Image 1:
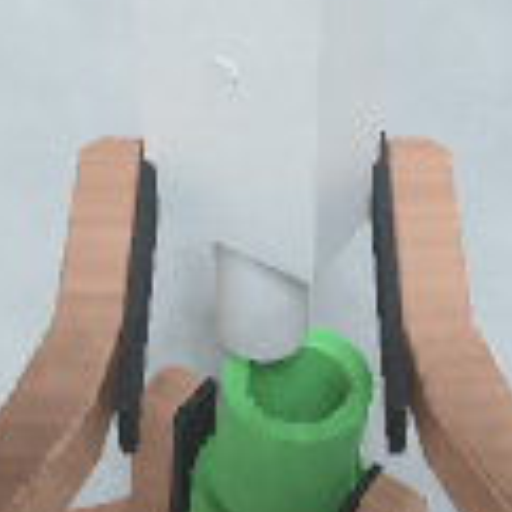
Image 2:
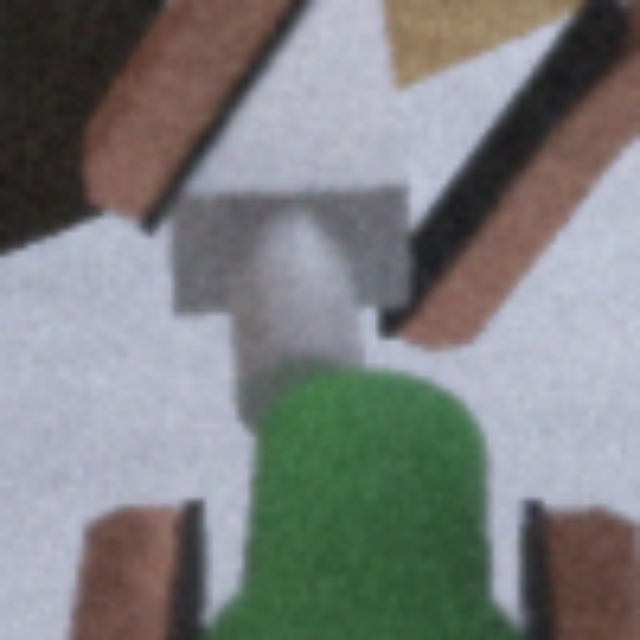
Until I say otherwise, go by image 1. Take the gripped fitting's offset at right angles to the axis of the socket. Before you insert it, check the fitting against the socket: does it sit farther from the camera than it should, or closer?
Farther

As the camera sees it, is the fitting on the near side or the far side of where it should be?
the far side

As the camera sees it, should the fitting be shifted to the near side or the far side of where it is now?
the near side

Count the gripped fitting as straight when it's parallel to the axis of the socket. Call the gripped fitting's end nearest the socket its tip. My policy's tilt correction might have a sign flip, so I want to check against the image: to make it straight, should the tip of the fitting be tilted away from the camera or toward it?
The tip should be tilted away from the camera.

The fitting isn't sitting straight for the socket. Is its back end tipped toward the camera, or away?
Away

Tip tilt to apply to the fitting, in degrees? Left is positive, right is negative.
+5°

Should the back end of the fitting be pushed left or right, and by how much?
Right, 5°

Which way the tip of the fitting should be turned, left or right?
It should be turned to the left.

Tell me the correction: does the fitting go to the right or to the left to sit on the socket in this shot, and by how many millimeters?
To the right, 3 millimeters
